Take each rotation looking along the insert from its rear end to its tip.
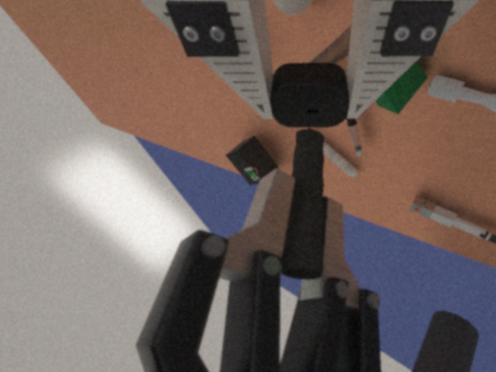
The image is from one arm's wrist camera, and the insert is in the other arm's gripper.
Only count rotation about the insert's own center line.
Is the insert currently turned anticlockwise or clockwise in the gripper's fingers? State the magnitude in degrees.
anticlockwise, 31°
